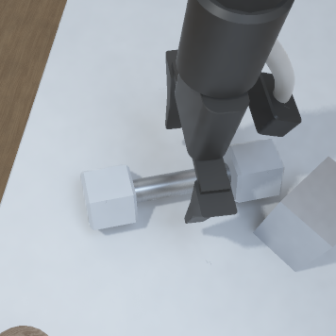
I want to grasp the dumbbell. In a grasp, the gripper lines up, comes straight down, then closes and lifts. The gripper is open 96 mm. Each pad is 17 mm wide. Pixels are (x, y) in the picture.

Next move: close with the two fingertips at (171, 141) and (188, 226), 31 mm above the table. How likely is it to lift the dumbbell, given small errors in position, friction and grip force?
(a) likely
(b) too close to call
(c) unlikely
b
